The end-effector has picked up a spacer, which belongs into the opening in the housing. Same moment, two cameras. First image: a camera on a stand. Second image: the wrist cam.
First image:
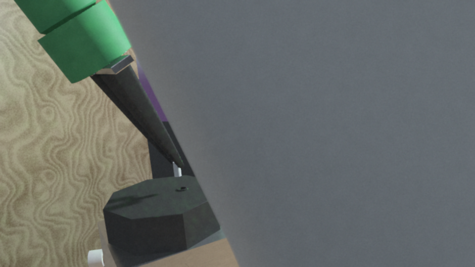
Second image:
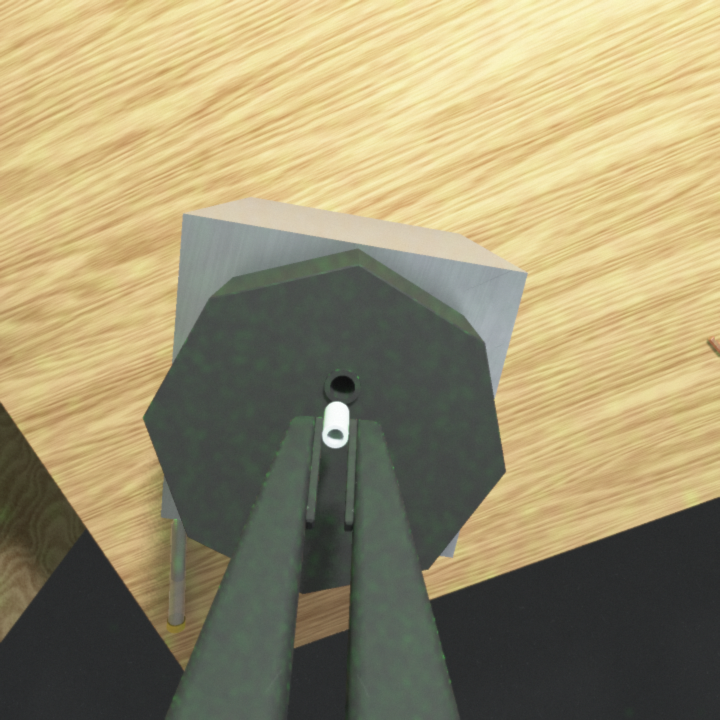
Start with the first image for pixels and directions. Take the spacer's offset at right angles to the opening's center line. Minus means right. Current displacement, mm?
2.8 mm
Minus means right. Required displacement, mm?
-2.8 mm
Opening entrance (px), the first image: (182, 188)
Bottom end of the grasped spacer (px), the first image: (177, 175)
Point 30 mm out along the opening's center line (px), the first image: (178, 158)
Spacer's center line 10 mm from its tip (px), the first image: (176, 166)
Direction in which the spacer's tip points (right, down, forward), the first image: [0.09, 0.97, 0.21]
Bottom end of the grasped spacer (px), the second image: (336, 413)
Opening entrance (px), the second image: (342, 387)
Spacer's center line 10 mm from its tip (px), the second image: (335, 429)
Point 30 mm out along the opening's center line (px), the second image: (340, 431)
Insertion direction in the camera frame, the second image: [-0.01, -0.31, 0.95]
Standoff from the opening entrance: 13.1 mm
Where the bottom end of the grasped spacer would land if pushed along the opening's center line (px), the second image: (338, 395)
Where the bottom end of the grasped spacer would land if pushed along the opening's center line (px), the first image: (179, 188)
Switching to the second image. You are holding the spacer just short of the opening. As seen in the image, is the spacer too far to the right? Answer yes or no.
No
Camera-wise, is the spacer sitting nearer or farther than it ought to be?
farther
